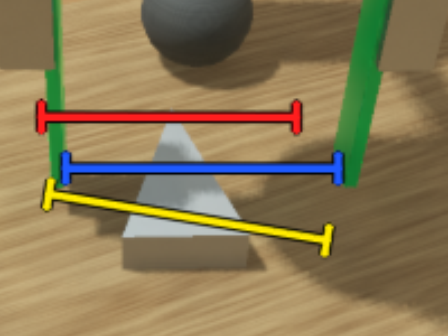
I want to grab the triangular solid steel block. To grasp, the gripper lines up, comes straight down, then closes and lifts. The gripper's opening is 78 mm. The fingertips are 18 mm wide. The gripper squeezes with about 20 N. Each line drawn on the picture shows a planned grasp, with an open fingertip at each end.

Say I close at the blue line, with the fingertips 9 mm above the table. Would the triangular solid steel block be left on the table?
No
